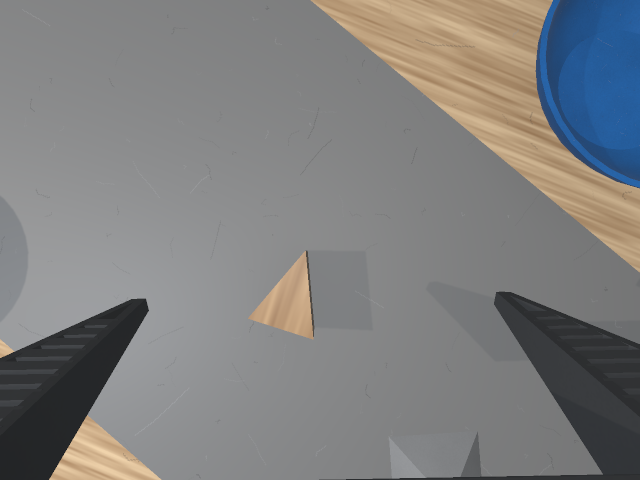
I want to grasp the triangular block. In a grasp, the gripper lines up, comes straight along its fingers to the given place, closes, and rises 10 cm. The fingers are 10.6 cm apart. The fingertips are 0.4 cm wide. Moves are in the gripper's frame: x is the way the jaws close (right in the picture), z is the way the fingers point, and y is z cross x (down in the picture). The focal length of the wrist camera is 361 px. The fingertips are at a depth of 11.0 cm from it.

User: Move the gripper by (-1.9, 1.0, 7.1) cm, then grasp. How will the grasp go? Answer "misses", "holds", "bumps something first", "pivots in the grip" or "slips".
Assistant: misses
